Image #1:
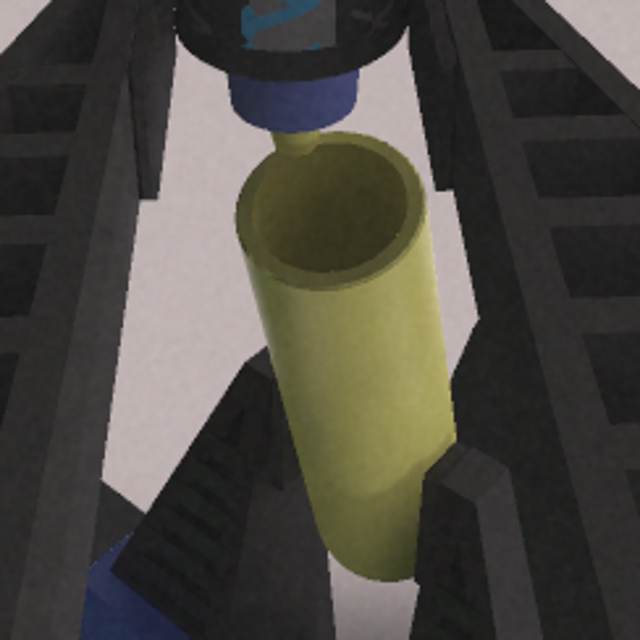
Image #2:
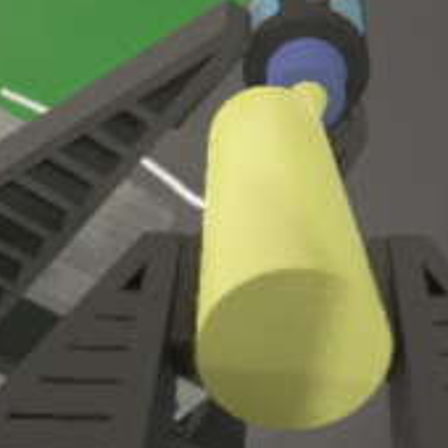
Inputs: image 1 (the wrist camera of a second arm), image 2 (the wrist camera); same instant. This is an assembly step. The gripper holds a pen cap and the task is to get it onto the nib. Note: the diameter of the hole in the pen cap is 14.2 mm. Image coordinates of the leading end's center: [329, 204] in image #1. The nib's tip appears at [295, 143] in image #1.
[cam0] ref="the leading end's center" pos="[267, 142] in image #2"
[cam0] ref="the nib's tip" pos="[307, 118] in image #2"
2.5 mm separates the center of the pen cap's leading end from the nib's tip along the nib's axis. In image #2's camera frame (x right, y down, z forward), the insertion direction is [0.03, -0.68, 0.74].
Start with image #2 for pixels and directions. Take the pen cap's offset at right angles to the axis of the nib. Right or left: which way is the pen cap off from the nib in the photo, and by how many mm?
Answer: Left, 6.1 mm
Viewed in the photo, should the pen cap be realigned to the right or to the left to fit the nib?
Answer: Right
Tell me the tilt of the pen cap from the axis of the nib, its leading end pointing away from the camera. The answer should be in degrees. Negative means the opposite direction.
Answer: 16
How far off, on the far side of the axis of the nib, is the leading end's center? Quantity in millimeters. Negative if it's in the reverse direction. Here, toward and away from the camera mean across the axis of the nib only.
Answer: 2.6
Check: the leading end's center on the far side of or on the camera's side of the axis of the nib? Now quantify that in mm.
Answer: 2.6 mm to the far side
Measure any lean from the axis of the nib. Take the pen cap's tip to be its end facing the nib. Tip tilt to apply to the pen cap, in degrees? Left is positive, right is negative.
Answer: -4°
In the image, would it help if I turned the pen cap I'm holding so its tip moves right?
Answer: Yes
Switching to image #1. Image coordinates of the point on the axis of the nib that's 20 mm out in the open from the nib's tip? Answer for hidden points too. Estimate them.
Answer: [300, 312]
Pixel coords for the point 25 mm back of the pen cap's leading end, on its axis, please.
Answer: [360, 358]
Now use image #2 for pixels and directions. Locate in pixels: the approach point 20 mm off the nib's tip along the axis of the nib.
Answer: [309, 203]
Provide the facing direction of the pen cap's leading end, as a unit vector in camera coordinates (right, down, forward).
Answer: [-0.04, -0.45, 0.89]
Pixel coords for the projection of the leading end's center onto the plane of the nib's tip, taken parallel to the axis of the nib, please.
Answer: [267, 132]
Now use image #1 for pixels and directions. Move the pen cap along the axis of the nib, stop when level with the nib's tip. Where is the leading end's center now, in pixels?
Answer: [329, 181]
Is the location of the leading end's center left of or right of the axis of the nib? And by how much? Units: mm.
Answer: 3.0 mm right
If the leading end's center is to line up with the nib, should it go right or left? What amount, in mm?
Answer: 3.0 mm left
